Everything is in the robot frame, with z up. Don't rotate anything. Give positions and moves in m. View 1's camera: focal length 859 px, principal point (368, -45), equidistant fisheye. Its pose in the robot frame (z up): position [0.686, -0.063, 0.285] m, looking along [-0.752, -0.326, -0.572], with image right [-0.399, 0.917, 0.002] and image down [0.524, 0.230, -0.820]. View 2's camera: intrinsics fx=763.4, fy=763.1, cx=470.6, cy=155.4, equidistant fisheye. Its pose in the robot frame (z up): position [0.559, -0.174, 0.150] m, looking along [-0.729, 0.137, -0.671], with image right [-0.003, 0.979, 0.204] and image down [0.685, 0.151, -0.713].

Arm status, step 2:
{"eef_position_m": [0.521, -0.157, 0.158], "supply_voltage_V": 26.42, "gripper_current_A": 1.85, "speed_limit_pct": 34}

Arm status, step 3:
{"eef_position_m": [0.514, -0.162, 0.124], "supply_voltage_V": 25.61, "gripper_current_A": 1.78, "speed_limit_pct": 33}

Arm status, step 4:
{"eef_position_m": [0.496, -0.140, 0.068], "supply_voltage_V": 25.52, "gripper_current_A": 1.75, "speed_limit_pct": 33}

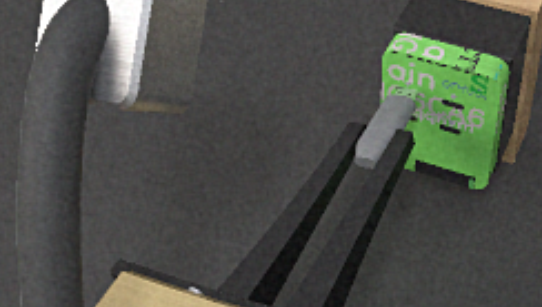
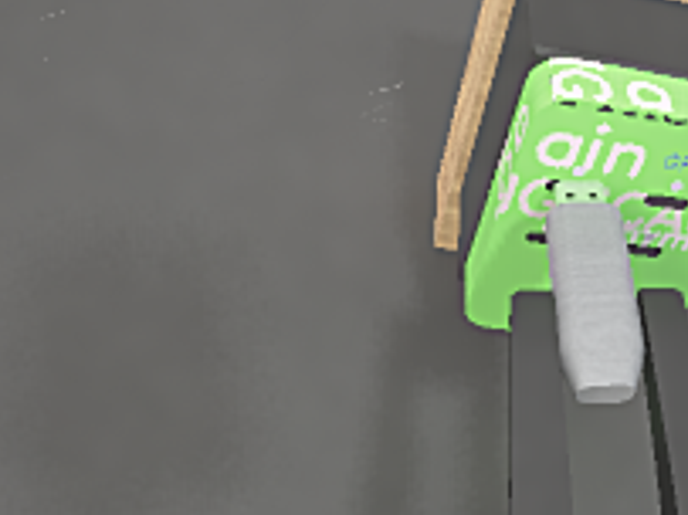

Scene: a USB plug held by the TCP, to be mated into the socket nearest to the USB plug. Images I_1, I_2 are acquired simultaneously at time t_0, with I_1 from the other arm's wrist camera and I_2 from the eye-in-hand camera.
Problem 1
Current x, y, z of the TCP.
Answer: [0.496, -0.140, 0.068]
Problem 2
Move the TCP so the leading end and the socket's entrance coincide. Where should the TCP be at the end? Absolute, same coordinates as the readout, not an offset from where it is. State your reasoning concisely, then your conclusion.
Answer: Now at [0.496, -0.140, 0.068]
Move by [-0.001, -0.001, -0.002]
x: 0.496 - 0.001 = 0.495
y: -0.140 - 0.001 = -0.141
z: 0.068 - 0.002 = 0.066
=> [0.495, -0.141, 0.066]
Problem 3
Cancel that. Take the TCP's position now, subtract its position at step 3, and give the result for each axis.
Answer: [-0.018, 0.022, -0.056]
